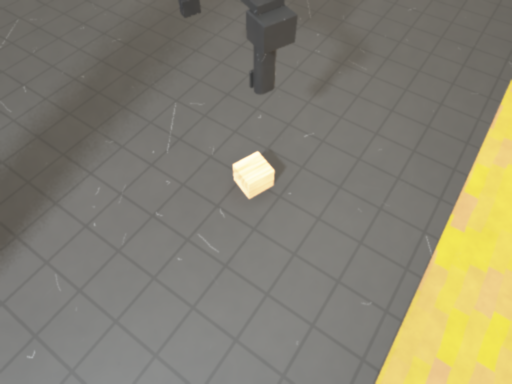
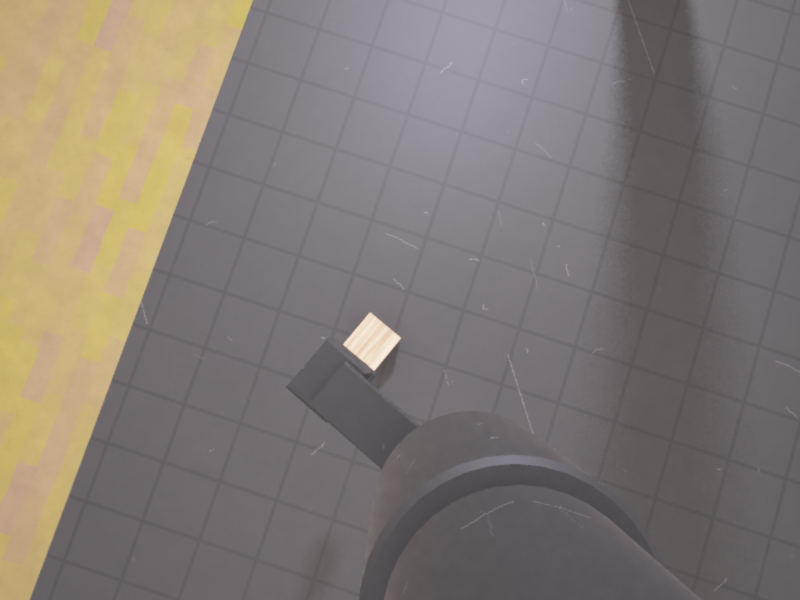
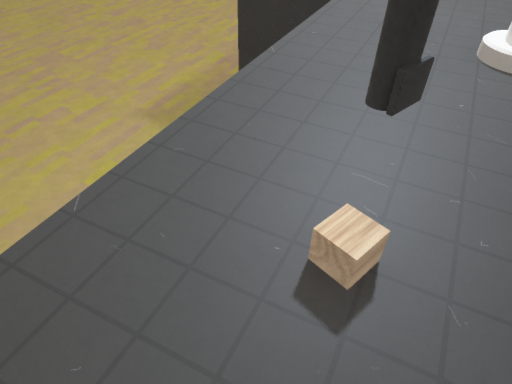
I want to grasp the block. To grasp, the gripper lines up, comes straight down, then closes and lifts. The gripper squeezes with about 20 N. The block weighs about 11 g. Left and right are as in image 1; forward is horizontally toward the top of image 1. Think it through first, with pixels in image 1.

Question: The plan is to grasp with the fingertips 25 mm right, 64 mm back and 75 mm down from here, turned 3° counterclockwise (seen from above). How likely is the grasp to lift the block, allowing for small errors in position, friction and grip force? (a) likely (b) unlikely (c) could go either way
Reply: Open fingertips: (220, 127) and (290, 204)
Their height above the table: 28 mm
Way in: clear.
Between the pads: nothing. They close 4 mm short of it.
Answer: b
